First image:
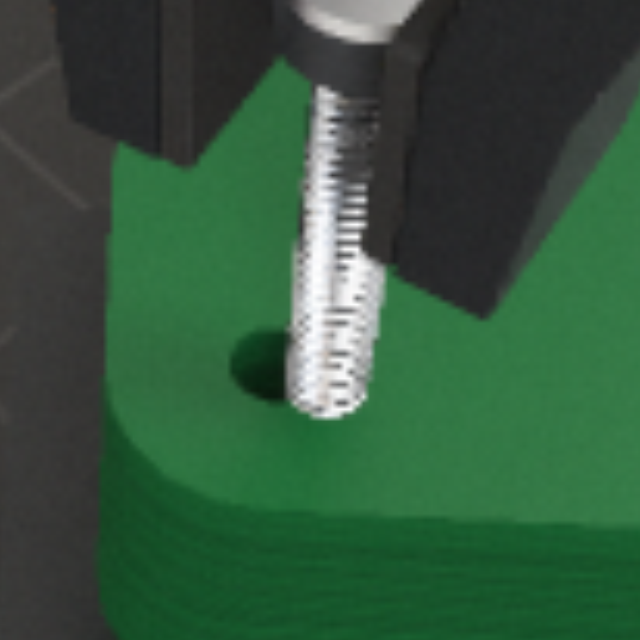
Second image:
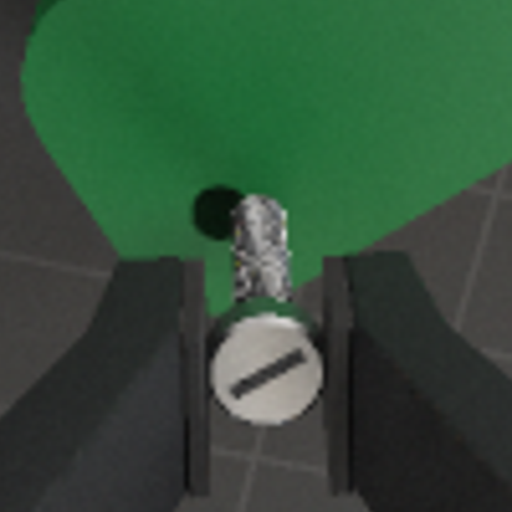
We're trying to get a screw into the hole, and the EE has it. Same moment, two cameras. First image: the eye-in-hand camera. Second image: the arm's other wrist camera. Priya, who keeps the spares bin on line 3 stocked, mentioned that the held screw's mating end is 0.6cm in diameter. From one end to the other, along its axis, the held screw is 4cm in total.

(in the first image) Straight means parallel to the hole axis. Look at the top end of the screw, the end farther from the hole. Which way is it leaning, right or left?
Left
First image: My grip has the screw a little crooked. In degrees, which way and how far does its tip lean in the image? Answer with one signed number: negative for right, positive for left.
-2.4°
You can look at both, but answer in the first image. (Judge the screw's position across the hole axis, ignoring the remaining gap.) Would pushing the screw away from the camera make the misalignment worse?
No
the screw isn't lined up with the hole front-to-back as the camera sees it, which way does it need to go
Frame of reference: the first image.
back, away from the camera
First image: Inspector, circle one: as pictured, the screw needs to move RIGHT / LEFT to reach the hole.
Left
